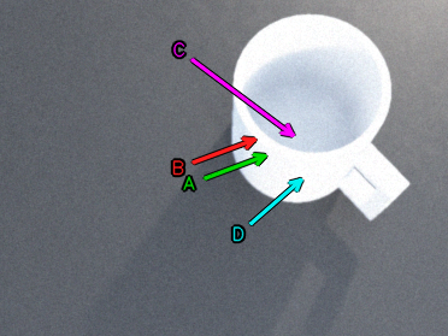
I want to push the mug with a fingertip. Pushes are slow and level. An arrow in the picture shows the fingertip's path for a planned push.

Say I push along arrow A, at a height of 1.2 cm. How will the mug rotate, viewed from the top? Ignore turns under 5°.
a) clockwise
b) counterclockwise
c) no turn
c
